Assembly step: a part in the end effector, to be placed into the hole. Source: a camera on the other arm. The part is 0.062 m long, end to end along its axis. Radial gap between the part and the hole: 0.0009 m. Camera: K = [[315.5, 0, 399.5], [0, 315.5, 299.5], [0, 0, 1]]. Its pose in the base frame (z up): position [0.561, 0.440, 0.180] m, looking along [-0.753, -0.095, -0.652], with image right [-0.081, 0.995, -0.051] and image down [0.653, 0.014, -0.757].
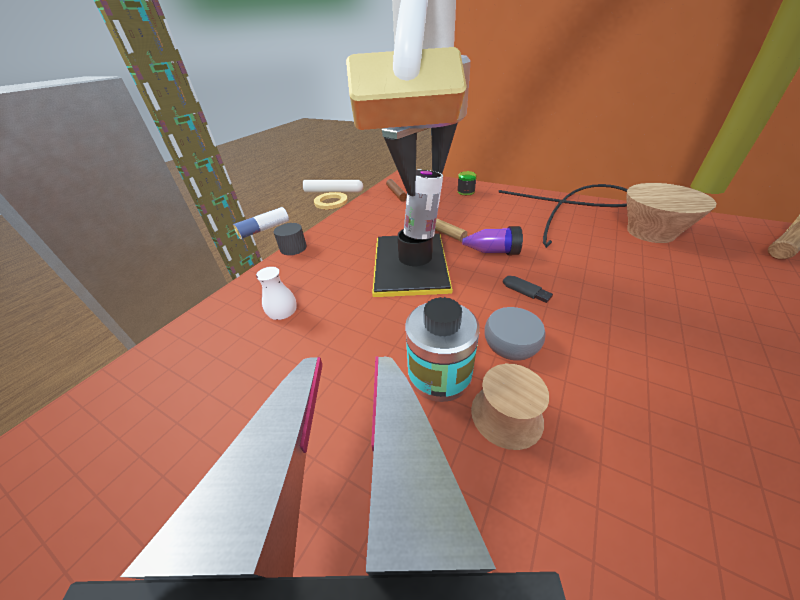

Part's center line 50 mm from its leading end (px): [424, 185]

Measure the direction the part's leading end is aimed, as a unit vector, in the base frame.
[0.11, -0.13, -0.99]
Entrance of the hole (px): [414, 234]
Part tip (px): [418, 233]

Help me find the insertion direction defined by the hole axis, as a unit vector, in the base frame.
[0.00, 0.00, -1.00]
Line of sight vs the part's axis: 68°

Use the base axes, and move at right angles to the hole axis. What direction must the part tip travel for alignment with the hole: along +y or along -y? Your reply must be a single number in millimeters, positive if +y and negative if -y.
-4.4

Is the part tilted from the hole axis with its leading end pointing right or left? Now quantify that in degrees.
Left, 8°
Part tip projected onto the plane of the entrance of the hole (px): [418, 235]
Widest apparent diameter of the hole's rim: 32 px
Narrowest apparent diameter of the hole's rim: 16 px
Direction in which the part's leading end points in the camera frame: [-0.08, 0.82, 0.57]
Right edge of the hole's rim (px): [430, 234]

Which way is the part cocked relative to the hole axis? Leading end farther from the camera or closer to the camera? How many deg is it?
Closer, 6°

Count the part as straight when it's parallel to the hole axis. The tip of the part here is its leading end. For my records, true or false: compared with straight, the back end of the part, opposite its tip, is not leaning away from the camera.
False

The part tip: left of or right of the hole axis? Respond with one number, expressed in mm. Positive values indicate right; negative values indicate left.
4.3
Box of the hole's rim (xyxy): [398, 227, 430, 243]

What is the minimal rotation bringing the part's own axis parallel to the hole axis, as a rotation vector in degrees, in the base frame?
[7, 7, 0]
